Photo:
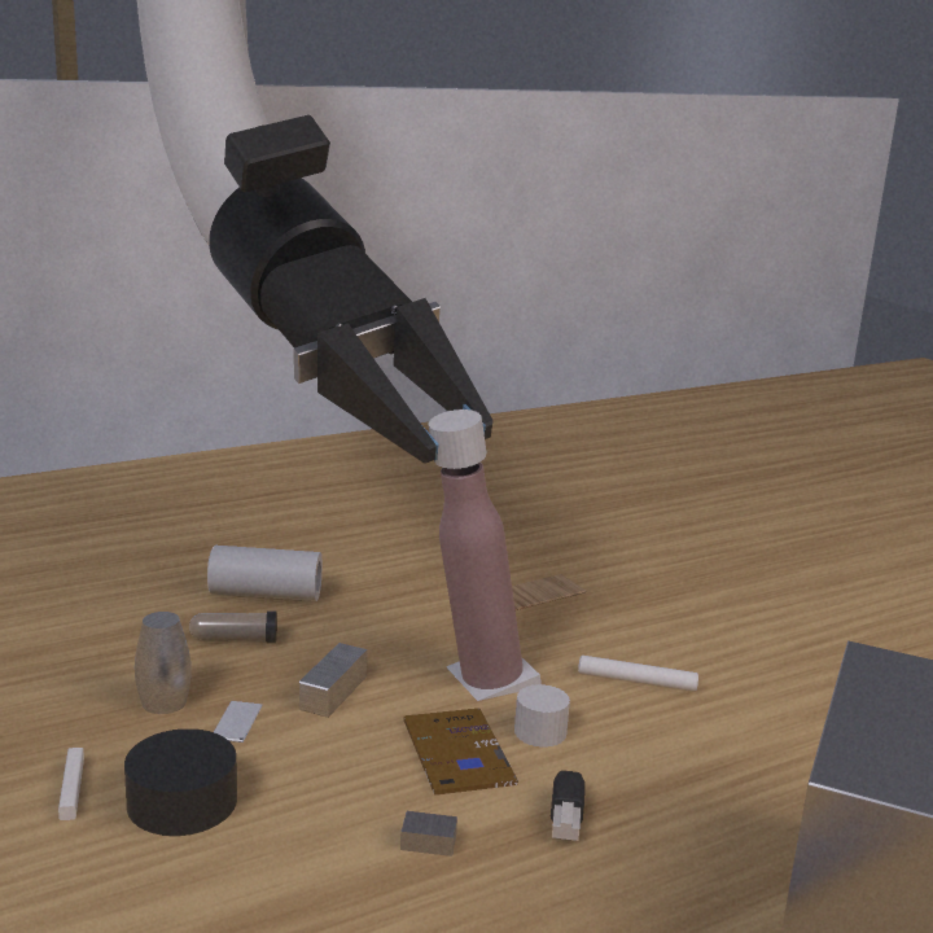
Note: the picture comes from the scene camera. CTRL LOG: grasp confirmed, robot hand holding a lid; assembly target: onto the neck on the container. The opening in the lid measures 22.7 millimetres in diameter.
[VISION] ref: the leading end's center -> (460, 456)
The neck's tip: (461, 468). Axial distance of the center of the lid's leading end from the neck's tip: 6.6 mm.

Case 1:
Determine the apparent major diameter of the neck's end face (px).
42 px

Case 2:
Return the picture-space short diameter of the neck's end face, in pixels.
18 px

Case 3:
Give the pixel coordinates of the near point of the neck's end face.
(463, 477)

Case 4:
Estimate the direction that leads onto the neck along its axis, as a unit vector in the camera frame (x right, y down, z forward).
[0.14, 0.89, 0.43]

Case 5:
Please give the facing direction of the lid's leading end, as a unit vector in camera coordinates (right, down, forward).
[0.14, 0.89, 0.43]

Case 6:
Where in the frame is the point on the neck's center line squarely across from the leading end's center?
(459, 456)

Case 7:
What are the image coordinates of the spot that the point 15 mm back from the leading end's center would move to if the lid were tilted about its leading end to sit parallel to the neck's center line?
(456, 429)
